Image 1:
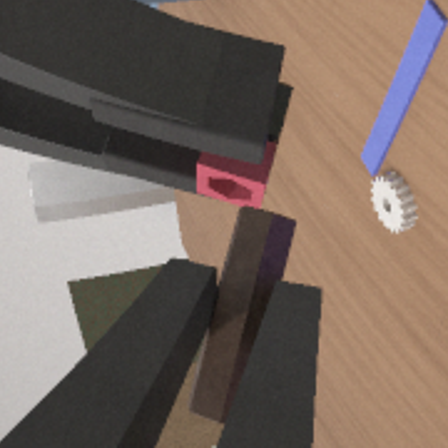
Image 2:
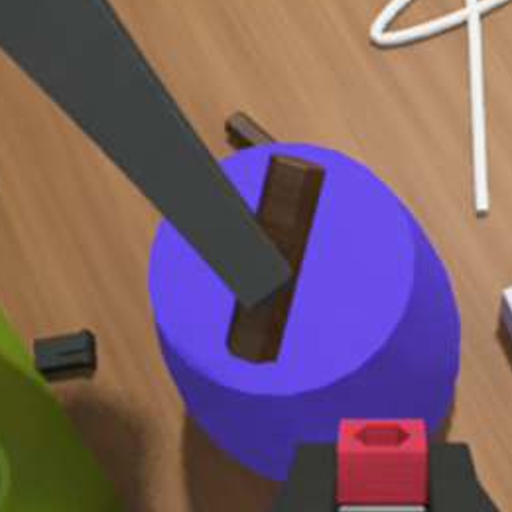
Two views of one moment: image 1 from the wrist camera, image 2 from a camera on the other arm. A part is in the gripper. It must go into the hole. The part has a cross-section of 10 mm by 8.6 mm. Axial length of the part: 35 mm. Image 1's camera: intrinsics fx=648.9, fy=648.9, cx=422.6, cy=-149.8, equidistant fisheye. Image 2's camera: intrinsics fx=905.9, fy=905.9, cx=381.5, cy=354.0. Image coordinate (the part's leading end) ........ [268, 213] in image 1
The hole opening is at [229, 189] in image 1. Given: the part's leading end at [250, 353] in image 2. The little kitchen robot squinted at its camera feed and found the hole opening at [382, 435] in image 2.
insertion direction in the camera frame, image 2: [0.00, 0.94, 0.33]

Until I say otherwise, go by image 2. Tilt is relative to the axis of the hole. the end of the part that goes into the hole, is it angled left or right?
left

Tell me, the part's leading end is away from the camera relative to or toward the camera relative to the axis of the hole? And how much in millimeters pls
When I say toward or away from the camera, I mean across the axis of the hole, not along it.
away, 10.4 mm
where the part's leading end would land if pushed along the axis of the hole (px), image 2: [253, 415]
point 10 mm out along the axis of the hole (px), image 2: [382, 381]
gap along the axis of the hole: 12.0 mm
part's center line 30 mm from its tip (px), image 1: [223, 387]
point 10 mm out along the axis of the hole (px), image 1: [215, 232]
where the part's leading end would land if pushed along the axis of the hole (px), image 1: [284, 151]

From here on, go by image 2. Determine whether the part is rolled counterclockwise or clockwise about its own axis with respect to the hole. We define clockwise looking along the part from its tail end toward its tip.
clockwise
